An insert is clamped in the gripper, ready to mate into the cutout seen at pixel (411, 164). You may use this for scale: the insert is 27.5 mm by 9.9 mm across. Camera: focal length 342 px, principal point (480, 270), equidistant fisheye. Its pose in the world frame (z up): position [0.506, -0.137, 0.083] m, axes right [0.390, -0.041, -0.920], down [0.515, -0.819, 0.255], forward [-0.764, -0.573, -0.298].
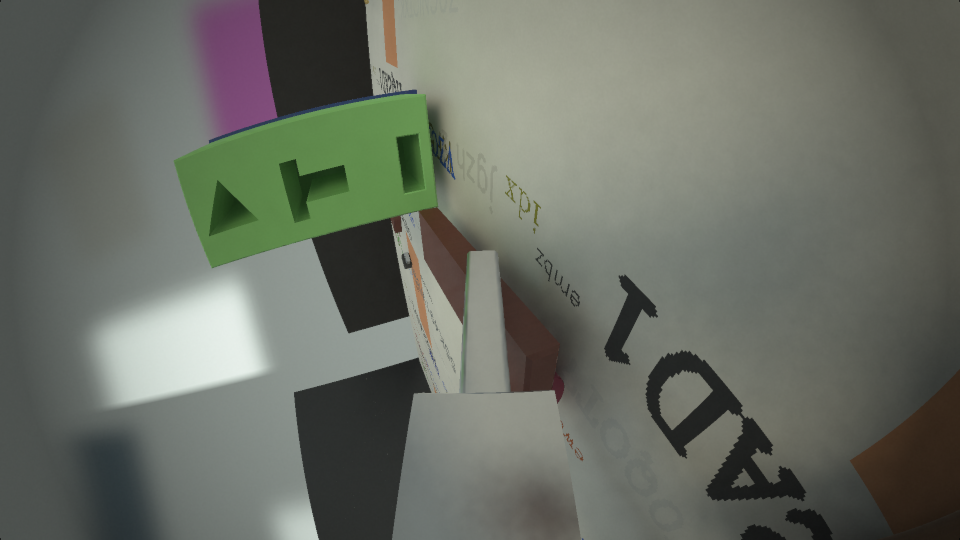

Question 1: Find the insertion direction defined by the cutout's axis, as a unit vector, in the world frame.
[-1.00, -0.06, 0.00]

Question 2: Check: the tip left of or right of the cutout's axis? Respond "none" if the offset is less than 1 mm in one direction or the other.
right

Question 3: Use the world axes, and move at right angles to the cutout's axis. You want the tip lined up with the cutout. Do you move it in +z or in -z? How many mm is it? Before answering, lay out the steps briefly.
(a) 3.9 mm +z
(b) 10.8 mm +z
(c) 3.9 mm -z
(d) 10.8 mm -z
Move right ≈ -6.5 mm, along [0.00, -0.07, -1.00]
Move down in the image ≈ -36.8 mm, along [0.06, -1.00, 0.07]
z: -6.5 × -1.0 + -36.8 × 0.07 = 3.9 mm
=> a

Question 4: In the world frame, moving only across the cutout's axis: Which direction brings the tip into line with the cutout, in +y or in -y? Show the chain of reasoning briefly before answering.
Move right ≈ -6.5 mm, along [0.00, -0.07, -1.00]
Move down in the image ≈ -36.8 mm, along [0.06, -1.00, 0.07]
y: -6.5 × -0.07 + -36.8 × -1.0 = 37.3 mm
=> +y

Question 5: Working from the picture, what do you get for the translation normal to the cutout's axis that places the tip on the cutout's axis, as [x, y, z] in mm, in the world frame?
[-2.1, 37.1, 3.9]

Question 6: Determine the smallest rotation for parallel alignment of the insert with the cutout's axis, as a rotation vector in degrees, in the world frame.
[0, 0, 0]

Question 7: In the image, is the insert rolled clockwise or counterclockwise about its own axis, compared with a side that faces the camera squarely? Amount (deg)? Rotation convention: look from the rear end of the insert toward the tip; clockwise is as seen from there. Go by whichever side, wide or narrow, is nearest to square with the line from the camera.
26° clockwise

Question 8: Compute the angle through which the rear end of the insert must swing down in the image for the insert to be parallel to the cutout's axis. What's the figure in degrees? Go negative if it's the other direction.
0

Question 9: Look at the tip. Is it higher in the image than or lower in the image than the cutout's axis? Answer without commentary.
lower

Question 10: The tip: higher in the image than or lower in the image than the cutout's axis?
lower

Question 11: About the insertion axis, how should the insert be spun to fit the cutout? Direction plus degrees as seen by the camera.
CCW 2°

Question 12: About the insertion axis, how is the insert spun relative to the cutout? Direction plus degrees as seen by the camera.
CW 2°
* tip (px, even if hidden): (429, 233)
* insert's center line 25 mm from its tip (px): (444, 253)
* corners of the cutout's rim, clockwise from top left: (396, 137), (418, 133), (425, 189), (404, 193)
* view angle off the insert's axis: 27°
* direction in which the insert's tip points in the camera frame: [-0.39, -0.47, 0.79]
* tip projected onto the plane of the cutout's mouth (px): (428, 231)
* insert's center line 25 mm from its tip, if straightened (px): (444, 253)
